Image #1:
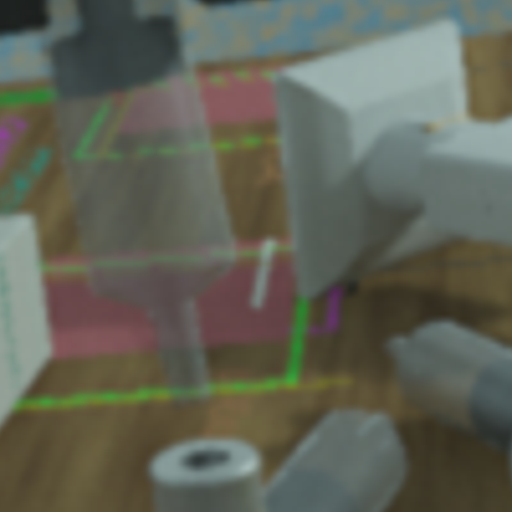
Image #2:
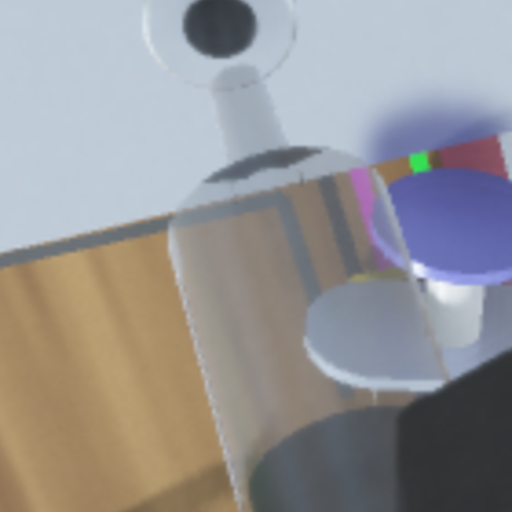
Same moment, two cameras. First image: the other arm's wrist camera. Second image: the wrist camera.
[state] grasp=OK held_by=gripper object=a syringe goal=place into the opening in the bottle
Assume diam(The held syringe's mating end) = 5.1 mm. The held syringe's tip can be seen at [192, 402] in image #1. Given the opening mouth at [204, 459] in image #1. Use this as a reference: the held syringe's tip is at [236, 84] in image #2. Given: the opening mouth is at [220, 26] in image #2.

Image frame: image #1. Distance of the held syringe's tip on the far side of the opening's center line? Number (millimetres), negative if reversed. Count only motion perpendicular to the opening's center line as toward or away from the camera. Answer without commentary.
1.7

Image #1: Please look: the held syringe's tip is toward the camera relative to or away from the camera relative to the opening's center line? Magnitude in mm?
away, 1.7 mm

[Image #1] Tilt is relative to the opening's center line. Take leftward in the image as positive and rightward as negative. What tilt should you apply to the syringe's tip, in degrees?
5.2°

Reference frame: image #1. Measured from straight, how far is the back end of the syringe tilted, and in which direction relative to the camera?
18.5°, away from the camera

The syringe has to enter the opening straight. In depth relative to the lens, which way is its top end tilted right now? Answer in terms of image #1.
Away from the lens

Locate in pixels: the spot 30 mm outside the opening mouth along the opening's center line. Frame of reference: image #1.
[170, 191]

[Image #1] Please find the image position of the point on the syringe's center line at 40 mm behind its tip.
[114, 44]

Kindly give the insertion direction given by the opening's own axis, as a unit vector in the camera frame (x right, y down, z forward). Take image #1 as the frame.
[0.12, 0.98, 0.13]

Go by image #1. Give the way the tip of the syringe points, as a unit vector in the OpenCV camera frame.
[0.22, 0.96, -0.19]

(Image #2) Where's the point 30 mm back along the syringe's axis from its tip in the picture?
[334, 405]

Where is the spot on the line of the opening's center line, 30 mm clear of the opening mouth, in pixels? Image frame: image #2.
[222, 262]

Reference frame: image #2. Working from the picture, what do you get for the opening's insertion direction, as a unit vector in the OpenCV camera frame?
[-0.10, -0.67, 0.73]

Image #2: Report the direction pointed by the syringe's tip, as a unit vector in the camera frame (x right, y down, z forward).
[-0.28, -0.82, 0.50]

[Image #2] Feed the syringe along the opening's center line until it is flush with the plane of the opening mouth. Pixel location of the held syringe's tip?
[236, 42]

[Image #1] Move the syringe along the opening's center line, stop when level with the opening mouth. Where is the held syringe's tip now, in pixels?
[198, 453]

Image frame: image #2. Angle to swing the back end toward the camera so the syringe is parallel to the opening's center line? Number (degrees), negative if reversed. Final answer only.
15.0

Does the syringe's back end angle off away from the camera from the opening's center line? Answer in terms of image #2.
yes
